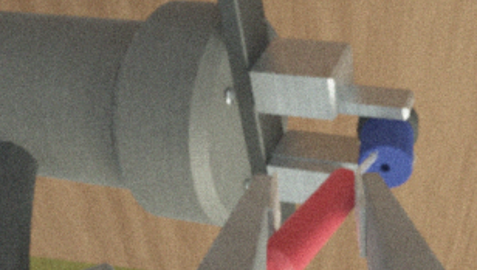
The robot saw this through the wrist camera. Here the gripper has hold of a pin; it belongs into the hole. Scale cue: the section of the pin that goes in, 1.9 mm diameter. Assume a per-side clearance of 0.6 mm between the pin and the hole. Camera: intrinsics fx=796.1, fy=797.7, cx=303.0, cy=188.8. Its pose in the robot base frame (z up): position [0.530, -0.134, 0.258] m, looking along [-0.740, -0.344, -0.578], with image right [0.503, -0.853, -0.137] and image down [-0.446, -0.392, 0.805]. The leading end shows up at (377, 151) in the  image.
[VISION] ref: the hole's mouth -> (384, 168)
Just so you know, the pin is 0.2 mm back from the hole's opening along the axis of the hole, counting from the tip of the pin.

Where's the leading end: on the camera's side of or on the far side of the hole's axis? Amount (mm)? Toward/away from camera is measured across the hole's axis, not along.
Camera's side, 6 mm

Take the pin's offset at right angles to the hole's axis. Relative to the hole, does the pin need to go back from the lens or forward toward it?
Back from the lens, 6 mm.

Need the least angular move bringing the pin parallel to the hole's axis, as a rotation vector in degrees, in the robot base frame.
[20, -1, -5]

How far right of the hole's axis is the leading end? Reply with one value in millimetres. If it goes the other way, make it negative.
-2

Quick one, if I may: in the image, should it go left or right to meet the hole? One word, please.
right

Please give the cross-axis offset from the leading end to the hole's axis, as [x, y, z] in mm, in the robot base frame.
[-3.3, -5.0, 1.4]

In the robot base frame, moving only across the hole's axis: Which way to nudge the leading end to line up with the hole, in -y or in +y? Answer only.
-y

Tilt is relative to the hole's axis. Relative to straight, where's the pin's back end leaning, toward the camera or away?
It's leaning toward the camera.

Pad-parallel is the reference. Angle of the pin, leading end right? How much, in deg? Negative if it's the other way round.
24
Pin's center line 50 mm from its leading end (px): (302, 234)
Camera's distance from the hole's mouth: 22.4 cm
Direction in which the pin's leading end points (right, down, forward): [0.41, -0.41, 0.81]
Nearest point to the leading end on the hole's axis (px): (384, 168)
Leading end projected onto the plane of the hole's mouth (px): (377, 151)
